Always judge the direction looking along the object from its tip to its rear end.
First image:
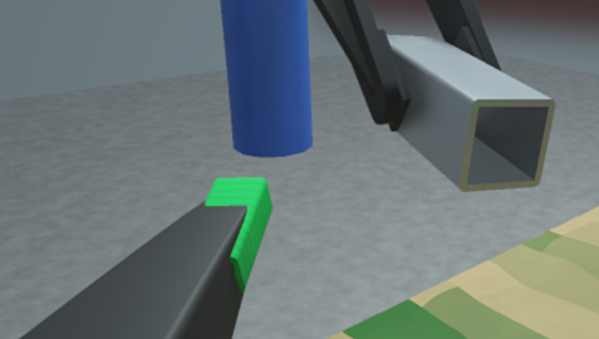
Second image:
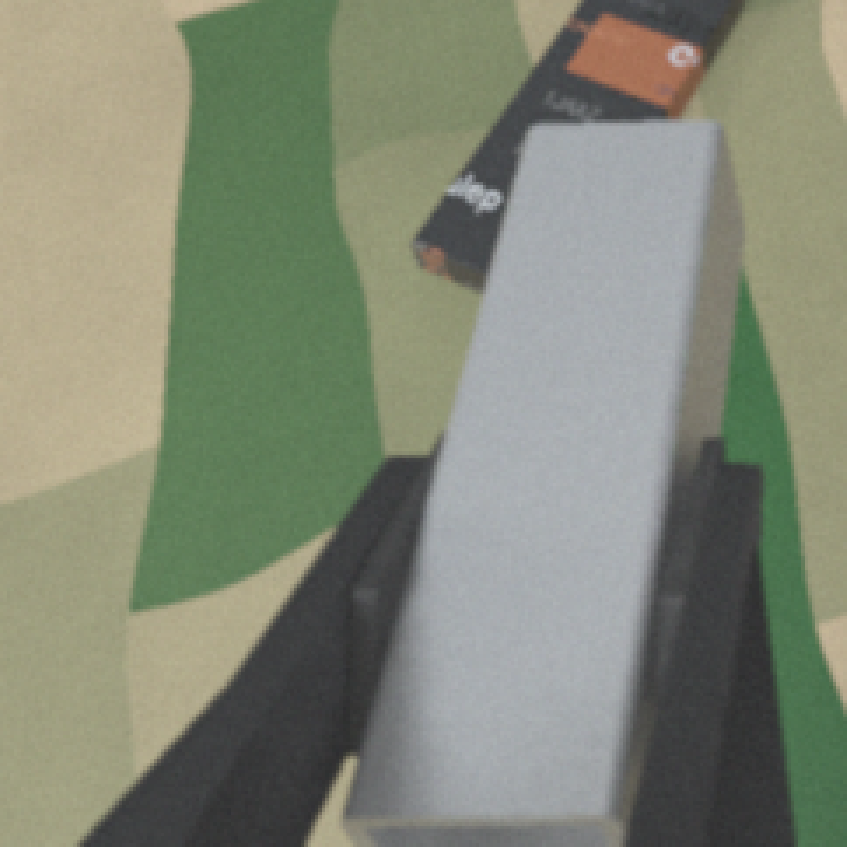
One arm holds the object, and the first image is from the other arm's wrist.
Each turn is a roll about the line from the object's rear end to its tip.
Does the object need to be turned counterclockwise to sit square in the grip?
yes

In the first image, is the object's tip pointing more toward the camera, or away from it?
toward
